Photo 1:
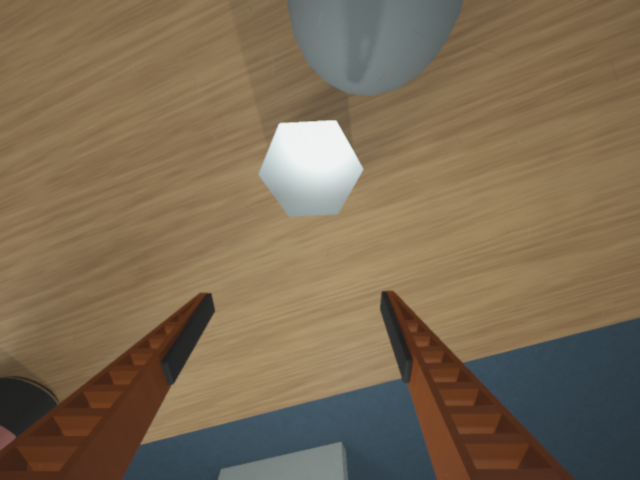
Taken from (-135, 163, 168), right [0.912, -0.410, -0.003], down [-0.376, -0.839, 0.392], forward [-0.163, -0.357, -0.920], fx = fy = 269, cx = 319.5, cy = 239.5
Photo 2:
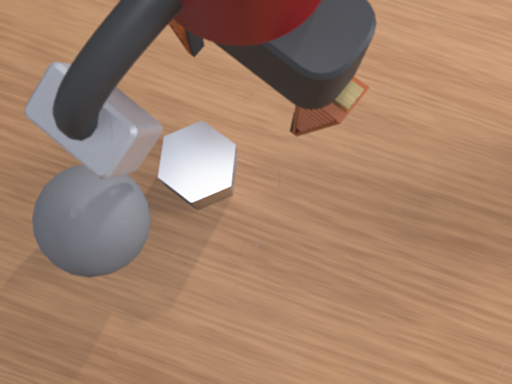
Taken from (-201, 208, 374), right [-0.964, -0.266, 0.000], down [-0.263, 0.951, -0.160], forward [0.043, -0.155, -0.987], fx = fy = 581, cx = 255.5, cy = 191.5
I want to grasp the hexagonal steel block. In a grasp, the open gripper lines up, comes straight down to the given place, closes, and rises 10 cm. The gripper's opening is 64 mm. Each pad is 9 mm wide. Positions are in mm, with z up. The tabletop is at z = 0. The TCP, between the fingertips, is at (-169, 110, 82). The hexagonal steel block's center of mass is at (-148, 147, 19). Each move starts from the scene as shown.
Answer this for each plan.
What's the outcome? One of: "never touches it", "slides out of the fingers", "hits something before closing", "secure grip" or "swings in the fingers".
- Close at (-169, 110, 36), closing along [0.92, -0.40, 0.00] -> never touches it
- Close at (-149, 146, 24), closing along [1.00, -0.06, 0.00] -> secure grip
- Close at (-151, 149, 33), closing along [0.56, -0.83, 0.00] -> secure grip
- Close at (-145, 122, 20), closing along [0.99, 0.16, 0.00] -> slides out of the fingers
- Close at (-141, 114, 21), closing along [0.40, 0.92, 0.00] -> hits something before closing
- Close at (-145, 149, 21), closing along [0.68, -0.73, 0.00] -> secure grip
